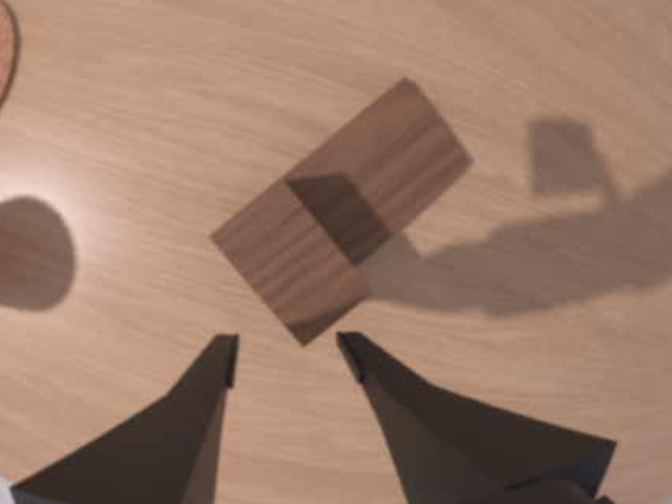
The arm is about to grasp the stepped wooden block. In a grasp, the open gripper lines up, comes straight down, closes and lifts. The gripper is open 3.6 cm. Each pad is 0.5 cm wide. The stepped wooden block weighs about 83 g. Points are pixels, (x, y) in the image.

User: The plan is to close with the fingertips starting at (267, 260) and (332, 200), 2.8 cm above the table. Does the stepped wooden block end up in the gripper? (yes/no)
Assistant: no
